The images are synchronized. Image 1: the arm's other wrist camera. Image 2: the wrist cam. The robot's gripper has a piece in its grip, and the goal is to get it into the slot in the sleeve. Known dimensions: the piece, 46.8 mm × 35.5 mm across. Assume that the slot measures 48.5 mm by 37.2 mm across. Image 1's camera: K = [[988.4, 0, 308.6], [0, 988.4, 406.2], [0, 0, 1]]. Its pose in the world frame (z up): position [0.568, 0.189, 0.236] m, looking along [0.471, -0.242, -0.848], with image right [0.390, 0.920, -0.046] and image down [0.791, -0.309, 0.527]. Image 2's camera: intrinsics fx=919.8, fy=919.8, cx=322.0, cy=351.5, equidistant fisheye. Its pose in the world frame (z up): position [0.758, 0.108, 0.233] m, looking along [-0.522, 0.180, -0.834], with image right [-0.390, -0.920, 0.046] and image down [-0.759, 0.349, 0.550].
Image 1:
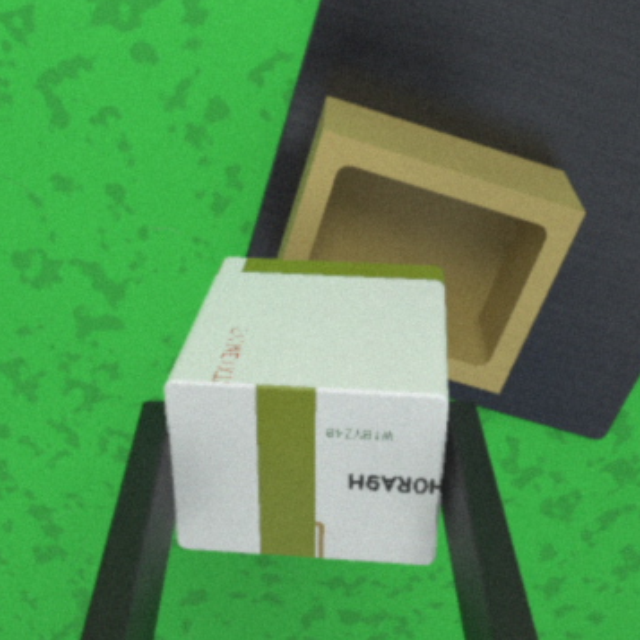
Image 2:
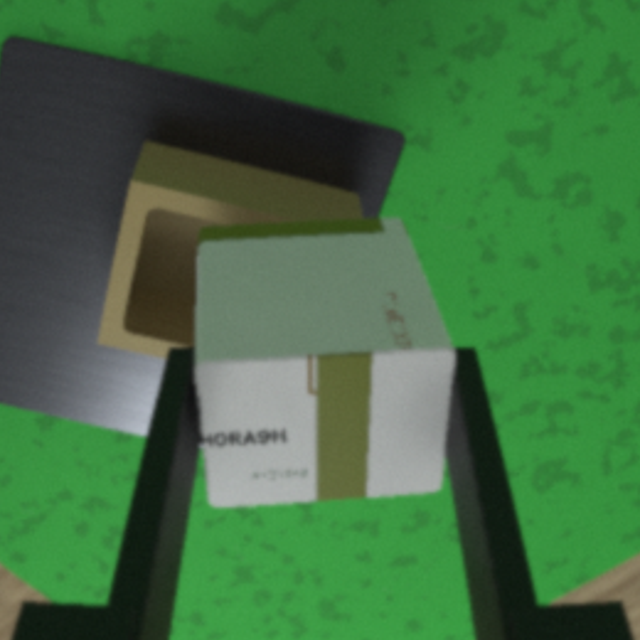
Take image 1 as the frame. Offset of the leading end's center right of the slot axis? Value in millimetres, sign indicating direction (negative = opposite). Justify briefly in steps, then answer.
Leading end at (330, 336), slot at (417, 271)
Gap along the axis ≈ 15.0 mm
Pushed straight in, it lands at (332, 306)
Its miss has a component of 85.5 px left
Scale that way ≈ 4.39 px/mm
Offset = 85.5 / 4.39 = 19.5 mm
Answer: -19.5
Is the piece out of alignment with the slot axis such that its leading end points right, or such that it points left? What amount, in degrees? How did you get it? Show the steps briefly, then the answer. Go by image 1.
Leading end at (330, 336)
50 mm back along its center line: (306, 465)
If it were straight, that would be at (323, 469)
The difference has a component of 16.3 px left
At about 5.7 px/mm, that's 16.3 / 5.7 = 2.9 mm
Its tail end leans asin(2.9 / 50) = 3° that way, so its leading end points right
Answer: Right, 3 degrees
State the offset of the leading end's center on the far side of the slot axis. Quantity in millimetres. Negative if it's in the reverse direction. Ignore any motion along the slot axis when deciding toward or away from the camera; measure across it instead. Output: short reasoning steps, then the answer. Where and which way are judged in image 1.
Image 1: leading end at (330, 336), slot at (417, 271)
Image 2: leading end at (302, 288), slot at (226, 292)
Let g be the gap along the axis, d the offset away from image 1's camera, and s the offset to the right in image 1
s ≈ -19.5 mm
In image 1 it looks 11.7 mm out along the axis: 0.41 g + 0.91 d + 0.1 s = 11.7
In image 2 it looks -2.6 mm out along the axis: 0.5 g - 0.85 d + 0.16 s = -2.6
Solving: g = 15.0 mm, d = 8.2 mm
Answer: +8.2
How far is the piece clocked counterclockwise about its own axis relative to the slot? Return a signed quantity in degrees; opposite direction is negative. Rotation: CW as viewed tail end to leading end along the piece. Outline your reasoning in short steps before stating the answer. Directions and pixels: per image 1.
Across its leading end, its midline runs from (227, 331) to (436, 341)
Matched to the slot, that would run from (230, 304) to (429, 368)
So it's rolled about 17° counterclockwise
Answer: +17
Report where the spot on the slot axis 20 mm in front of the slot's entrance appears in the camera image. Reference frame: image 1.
(421, 310)
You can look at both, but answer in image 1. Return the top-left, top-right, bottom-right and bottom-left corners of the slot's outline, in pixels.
(339, 162), (551, 228), (486, 368), (291, 311)
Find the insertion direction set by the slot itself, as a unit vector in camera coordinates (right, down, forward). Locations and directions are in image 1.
[0.05, -0.53, 0.85]
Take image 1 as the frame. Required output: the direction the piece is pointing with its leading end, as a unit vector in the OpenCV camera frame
[0.10, -0.51, 0.85]
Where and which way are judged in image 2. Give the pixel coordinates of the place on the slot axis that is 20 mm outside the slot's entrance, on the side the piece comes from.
(222, 334)
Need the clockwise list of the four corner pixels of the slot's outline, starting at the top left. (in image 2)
(148, 205), (339, 251), (298, 371), (120, 331)
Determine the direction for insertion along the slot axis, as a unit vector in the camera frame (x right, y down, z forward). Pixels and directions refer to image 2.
[-0.05, -0.55, 0.83]
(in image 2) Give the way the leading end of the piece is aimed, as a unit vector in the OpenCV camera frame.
[-0.10, -0.56, 0.82]
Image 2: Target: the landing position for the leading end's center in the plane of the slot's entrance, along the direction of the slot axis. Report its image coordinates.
(300, 258)
